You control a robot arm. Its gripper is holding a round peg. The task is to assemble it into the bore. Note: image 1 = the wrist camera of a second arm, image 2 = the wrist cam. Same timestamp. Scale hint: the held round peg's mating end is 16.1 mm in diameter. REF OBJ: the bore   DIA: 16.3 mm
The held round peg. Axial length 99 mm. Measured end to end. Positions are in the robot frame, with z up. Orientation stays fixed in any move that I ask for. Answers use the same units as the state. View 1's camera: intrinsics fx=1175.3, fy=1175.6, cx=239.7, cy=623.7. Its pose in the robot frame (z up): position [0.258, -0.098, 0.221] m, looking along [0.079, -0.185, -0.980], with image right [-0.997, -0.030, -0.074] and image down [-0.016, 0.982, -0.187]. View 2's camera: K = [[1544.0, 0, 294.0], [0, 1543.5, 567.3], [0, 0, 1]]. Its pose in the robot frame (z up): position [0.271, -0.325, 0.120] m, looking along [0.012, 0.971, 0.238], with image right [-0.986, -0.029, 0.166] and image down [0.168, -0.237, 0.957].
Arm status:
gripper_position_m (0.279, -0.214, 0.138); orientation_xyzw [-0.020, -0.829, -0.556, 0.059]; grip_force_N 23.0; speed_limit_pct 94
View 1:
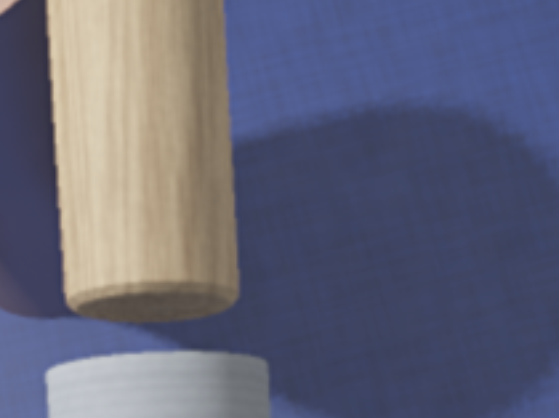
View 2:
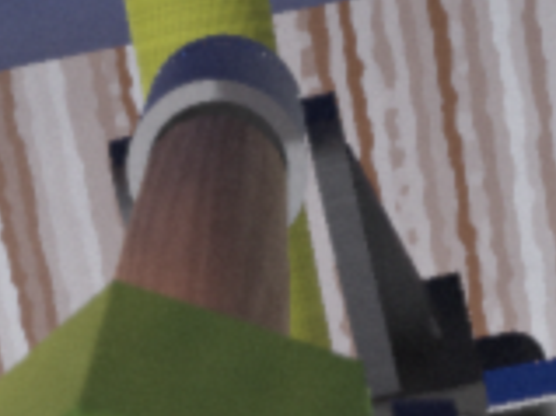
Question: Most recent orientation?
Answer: [-0.020, -0.829, -0.556, 0.059]
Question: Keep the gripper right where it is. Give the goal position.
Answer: (0.279, -0.214, 0.138)
